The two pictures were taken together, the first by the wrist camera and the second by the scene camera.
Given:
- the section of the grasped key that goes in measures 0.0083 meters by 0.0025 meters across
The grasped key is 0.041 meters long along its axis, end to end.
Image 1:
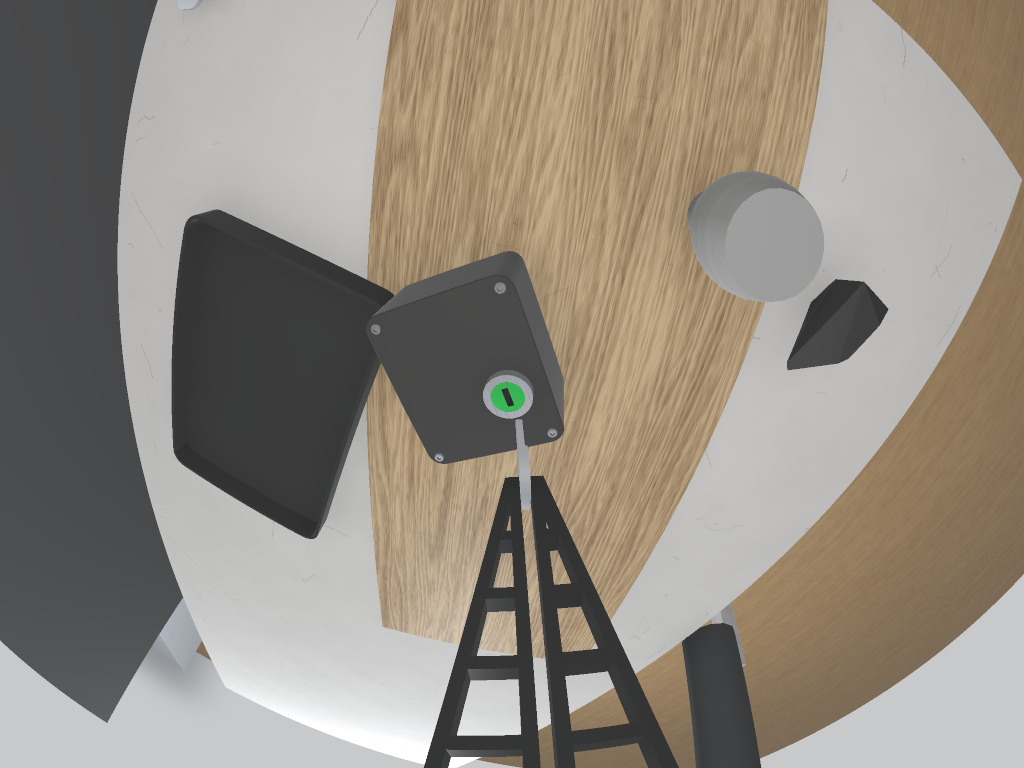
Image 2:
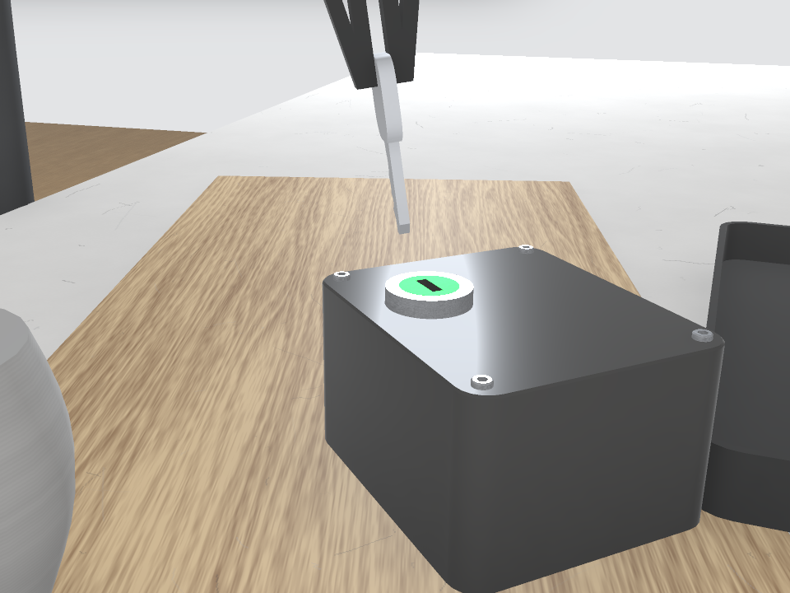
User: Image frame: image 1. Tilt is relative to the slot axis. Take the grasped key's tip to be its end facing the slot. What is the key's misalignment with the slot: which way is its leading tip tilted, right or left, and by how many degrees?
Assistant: Left, 8 degrees
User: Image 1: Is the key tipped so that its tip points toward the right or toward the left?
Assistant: Its tip points toward the left.
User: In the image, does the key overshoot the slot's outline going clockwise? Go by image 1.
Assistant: Yes.
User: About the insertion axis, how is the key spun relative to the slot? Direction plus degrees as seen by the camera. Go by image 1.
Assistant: CW 18°
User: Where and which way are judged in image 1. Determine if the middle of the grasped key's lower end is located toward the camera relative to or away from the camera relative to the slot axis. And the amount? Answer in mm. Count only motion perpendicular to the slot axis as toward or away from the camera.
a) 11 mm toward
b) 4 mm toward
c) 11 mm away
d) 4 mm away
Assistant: d
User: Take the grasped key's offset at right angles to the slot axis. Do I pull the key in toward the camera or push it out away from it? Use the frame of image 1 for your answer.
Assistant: Pull it in toward the camera, 4 mm.
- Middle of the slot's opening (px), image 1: (507, 397)
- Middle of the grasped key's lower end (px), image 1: (518, 423)
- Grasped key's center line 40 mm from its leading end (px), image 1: (525, 495)
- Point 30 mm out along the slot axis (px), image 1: (498, 439)
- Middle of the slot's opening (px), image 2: (429, 285)
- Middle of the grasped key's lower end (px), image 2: (403, 232)
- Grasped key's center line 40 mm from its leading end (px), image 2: (380, 59)
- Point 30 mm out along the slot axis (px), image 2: (432, 159)
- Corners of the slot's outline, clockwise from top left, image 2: (415, 280), (425, 279), (443, 290), (432, 292)
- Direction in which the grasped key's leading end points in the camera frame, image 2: [0.13, 0.94, 0.33]
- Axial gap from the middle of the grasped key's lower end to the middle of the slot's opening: 12 mm
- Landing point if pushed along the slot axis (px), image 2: (403, 279)
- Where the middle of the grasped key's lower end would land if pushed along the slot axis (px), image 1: (521, 408)
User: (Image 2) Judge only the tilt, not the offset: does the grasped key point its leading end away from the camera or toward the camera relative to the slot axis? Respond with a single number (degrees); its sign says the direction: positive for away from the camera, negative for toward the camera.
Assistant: -1
